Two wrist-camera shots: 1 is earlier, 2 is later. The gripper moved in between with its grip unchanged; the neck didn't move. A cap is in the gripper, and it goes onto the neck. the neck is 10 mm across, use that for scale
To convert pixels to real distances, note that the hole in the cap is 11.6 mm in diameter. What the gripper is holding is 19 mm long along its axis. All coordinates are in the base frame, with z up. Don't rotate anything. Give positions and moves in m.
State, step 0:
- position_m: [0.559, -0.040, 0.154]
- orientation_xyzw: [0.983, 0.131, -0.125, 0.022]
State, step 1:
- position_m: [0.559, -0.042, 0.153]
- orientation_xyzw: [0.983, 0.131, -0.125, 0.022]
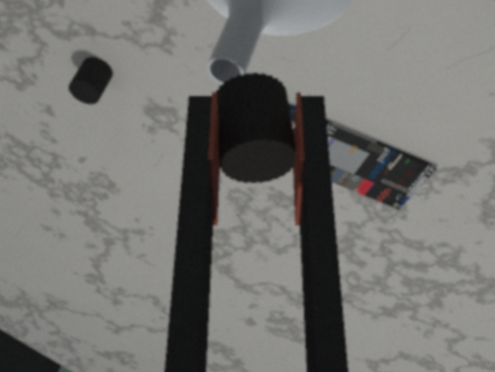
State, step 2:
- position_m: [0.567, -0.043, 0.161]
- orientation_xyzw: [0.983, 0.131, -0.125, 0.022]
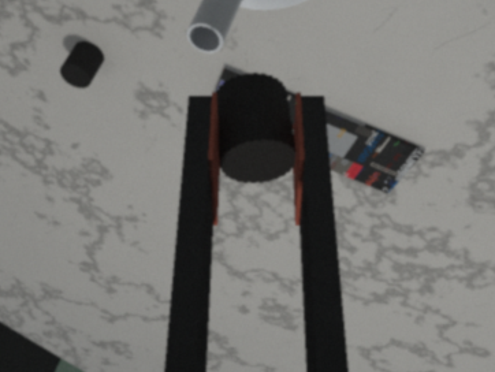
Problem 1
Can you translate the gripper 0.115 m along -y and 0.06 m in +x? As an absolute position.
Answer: [0.627, -0.158, 0.161]
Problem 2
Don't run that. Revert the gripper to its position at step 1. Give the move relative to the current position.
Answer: [-0.008, 0.001, -0.008]
